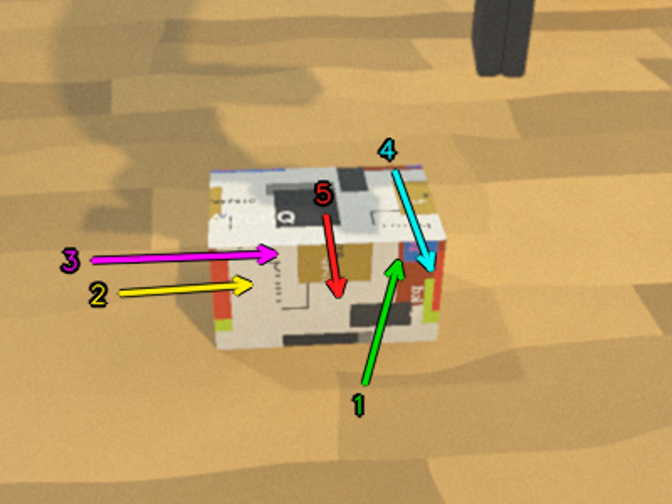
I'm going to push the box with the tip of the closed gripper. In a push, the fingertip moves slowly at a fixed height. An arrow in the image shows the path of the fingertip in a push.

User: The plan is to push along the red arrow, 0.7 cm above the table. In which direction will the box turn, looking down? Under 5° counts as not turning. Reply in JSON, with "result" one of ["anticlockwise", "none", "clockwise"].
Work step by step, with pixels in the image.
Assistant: The push goes from (326, 216) to (338, 294).
In the image, it goes mostly down.
The center of mass is at (322, 254). Projected to the push's height, it's at (322, 283).
The push's line passes right of the center of mass.
Pushing down, right of the center of mass, turns it clockwise.
Answer: {"result": "clockwise"}
